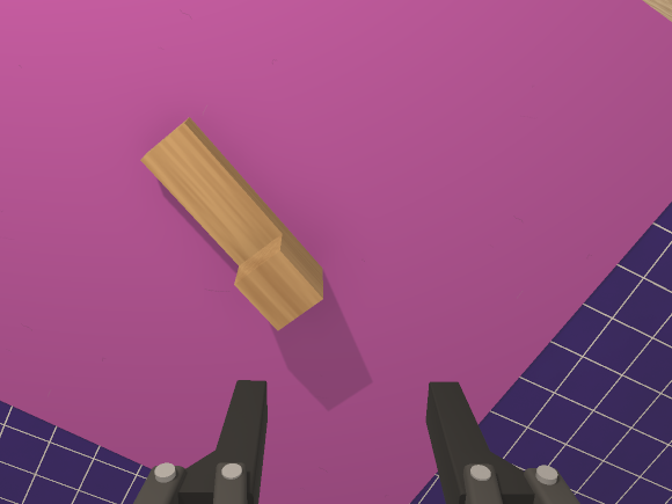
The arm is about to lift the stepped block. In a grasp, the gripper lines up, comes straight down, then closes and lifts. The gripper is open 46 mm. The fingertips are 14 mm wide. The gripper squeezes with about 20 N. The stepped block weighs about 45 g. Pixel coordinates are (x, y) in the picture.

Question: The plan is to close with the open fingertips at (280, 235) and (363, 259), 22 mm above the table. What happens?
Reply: A finger hits the stepped block on the way in.
